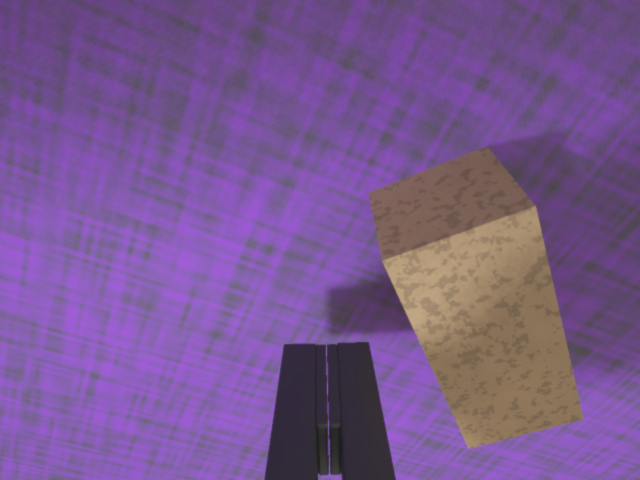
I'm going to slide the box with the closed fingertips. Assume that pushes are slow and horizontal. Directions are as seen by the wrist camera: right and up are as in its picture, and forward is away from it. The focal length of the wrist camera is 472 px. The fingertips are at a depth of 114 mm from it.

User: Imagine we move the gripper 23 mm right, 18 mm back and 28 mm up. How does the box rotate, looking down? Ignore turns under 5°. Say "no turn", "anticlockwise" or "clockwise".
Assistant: clockwise

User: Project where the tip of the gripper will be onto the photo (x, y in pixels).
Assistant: (439, 256)

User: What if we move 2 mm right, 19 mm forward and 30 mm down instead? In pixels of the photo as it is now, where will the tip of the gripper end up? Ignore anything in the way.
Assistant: (331, 456)

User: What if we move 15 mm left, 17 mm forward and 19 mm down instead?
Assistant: (270, 421)

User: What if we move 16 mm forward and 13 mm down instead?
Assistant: (326, 401)

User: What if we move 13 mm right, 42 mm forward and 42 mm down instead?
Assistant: (364, 460)

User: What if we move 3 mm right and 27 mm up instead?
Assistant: (339, 256)
